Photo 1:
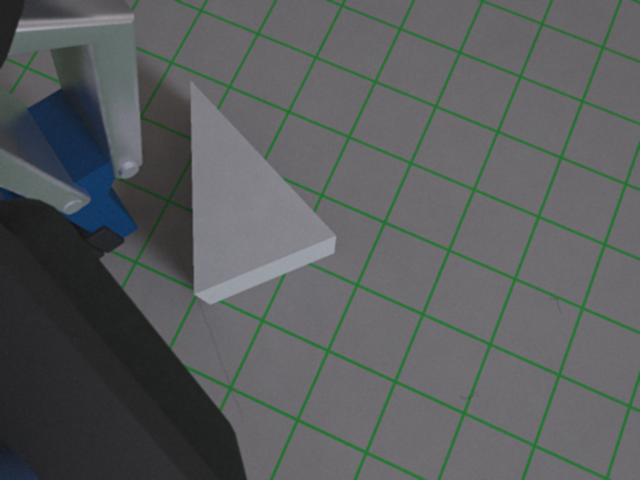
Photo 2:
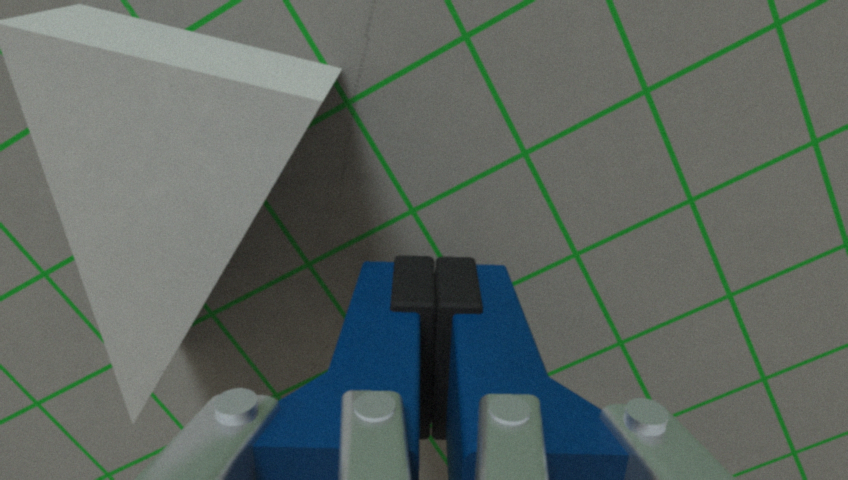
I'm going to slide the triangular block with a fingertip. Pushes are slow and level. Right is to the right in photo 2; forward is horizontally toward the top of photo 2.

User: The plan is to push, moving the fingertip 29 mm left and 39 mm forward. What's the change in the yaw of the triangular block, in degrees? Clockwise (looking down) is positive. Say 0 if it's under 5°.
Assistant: -32

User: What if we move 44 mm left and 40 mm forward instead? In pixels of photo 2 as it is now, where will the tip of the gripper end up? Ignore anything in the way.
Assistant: (141, 90)

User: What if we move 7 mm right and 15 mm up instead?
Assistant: (477, 372)

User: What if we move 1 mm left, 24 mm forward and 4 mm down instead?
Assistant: (426, 184)
